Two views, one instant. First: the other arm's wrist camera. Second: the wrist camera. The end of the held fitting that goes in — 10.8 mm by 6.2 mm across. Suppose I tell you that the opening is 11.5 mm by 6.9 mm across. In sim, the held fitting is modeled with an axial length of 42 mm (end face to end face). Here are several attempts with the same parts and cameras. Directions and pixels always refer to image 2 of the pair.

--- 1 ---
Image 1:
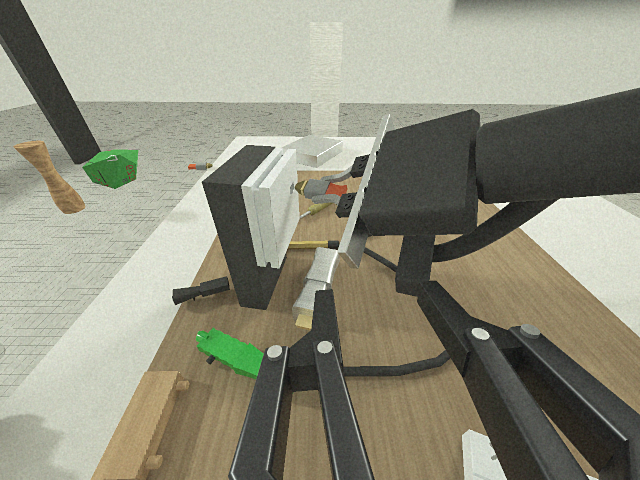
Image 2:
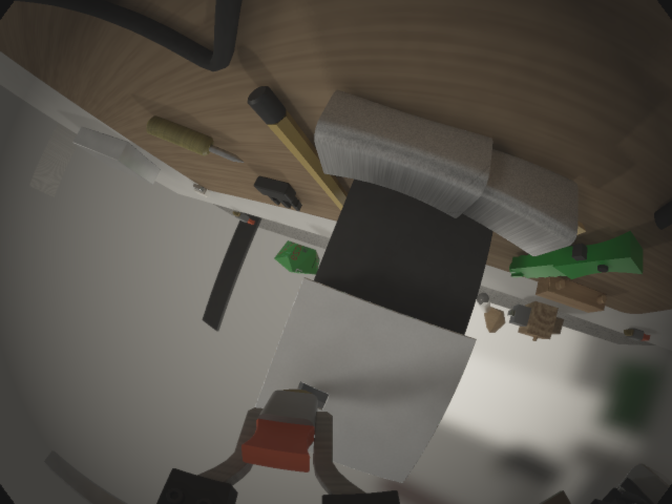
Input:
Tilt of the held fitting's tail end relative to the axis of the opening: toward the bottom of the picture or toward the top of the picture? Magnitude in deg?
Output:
Down, 5 degrees
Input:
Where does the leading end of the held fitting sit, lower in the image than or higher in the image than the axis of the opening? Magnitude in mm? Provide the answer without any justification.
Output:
Higher, 2 mm
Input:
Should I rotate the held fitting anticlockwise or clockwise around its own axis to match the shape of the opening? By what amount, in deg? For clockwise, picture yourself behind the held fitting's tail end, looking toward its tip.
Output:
Clockwise, 17 degrees
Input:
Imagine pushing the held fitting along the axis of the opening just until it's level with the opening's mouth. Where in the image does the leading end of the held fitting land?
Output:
(300, 390)
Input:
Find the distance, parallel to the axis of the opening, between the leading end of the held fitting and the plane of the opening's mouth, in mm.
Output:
2 mm

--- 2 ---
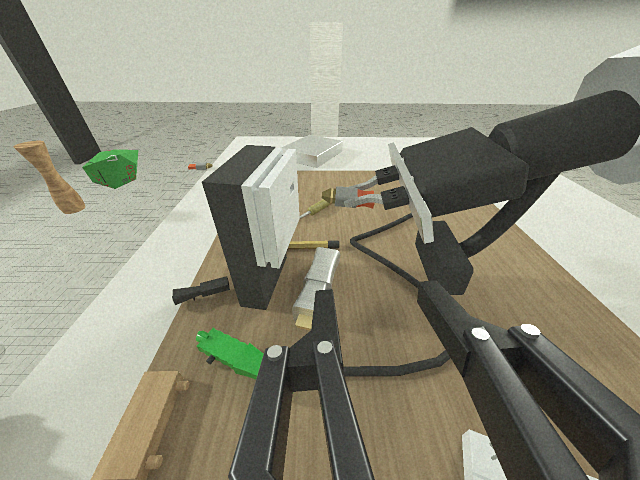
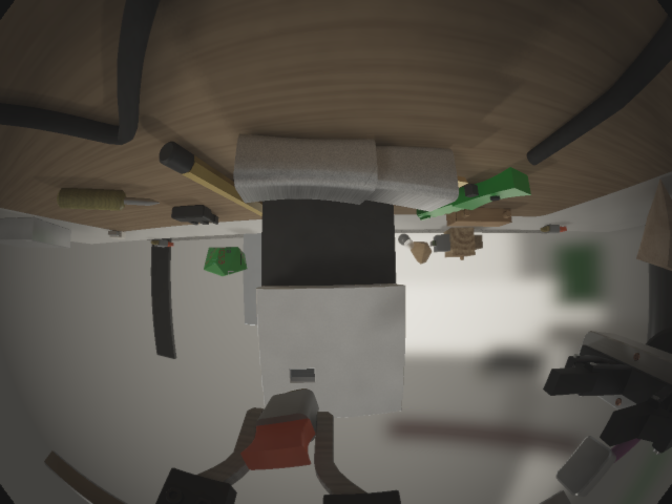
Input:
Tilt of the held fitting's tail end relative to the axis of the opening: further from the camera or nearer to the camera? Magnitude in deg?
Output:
Nearer, 2 degrees
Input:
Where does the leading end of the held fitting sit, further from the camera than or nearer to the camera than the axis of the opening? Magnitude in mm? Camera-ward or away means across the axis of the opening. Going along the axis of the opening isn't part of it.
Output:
Nearer, 3 mm
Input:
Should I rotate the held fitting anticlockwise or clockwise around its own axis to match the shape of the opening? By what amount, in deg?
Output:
Clockwise, 15 degrees
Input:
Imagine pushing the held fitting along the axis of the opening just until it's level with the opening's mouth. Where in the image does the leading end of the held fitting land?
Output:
(301, 368)
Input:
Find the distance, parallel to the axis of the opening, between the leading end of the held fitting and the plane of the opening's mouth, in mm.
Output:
24 mm

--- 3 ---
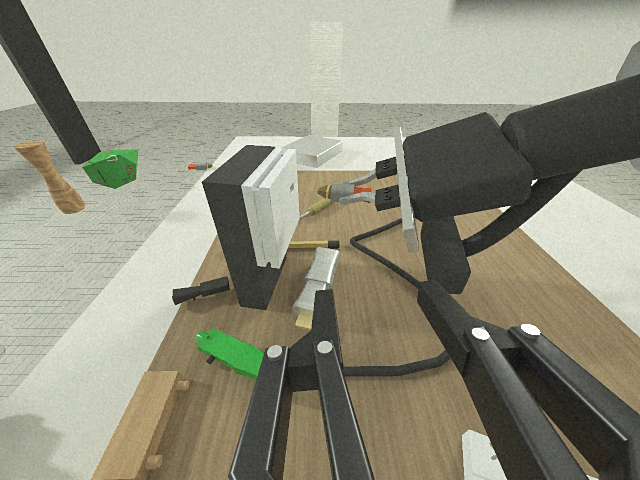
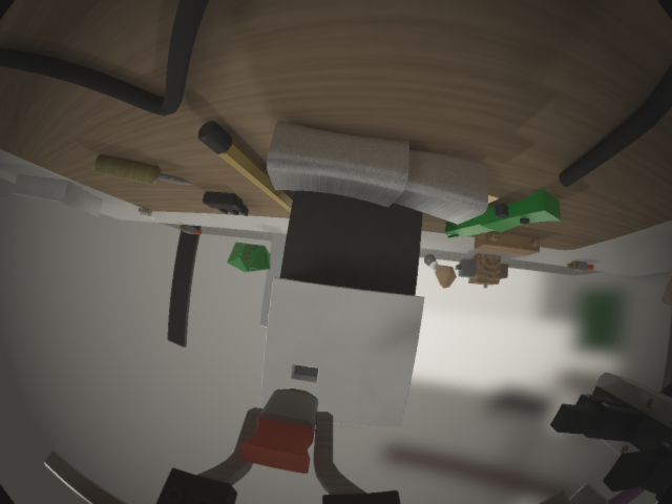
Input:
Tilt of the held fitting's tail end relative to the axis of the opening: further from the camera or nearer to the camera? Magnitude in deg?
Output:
0 degrees
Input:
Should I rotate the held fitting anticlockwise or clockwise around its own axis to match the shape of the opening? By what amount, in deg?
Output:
0 degrees
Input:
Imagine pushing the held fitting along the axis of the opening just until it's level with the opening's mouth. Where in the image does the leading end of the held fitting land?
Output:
(305, 373)
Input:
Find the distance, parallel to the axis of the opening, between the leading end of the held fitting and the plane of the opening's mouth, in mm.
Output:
22 mm
